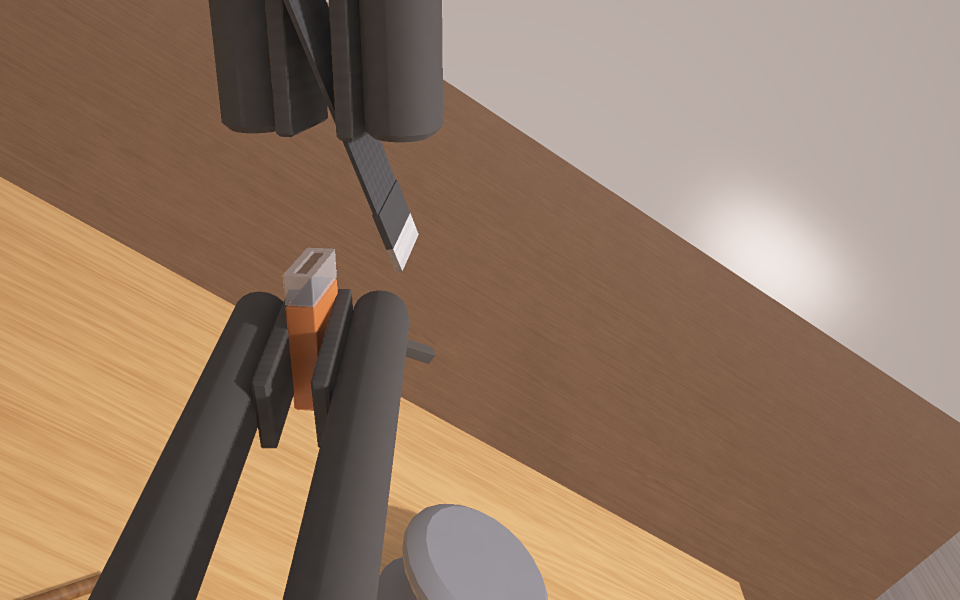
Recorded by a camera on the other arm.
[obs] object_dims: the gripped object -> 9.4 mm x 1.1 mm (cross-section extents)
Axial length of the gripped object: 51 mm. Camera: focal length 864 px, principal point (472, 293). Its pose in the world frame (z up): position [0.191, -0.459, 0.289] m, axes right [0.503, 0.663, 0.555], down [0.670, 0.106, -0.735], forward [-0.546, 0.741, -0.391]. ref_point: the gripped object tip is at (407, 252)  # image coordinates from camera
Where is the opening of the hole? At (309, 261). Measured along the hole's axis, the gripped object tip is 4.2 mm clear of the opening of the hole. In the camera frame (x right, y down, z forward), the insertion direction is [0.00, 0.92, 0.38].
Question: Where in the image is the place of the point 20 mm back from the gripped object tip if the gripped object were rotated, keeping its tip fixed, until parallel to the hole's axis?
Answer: (403, 120)
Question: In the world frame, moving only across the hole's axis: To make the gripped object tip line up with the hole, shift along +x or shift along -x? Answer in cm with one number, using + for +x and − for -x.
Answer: -1.4
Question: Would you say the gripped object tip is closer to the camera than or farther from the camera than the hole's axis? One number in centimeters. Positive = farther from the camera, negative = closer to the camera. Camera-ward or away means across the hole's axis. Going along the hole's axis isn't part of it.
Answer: -0.9
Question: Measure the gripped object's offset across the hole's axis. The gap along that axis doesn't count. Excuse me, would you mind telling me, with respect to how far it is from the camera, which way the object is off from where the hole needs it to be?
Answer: Too near the camera
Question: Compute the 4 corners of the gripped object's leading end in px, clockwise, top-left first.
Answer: (411, 235), (418, 234), (402, 271), (395, 271)
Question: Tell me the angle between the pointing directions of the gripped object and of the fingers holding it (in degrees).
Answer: 21
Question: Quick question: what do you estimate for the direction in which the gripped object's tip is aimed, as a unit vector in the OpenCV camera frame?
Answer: [0.28, 0.77, 0.57]
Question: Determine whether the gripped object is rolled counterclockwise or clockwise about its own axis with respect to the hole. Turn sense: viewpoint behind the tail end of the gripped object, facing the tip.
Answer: Clockwise
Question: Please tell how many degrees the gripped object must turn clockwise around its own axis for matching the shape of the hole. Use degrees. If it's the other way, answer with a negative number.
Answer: -7
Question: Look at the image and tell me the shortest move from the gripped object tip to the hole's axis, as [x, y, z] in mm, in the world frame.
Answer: [-13.7, -6.1, -9.6]
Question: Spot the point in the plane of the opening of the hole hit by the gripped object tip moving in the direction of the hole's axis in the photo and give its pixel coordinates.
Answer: (408, 278)
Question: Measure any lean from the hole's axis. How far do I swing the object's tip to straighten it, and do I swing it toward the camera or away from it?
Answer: 11°, toward the camera
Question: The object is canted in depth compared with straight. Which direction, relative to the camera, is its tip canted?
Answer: Away from the camera
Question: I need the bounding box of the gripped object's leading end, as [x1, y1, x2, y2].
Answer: [395, 234, 418, 271]
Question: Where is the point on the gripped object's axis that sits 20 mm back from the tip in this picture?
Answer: (360, 136)
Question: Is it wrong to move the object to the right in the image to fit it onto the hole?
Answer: Yes
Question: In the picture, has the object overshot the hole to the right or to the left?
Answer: It has overshot to the right.
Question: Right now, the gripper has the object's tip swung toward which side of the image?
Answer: Right
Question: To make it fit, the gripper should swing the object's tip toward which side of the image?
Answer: Left
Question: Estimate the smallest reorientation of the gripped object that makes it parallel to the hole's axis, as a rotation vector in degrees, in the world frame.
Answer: [-19, 2, -9]
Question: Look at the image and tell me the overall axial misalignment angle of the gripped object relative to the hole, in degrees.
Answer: 21
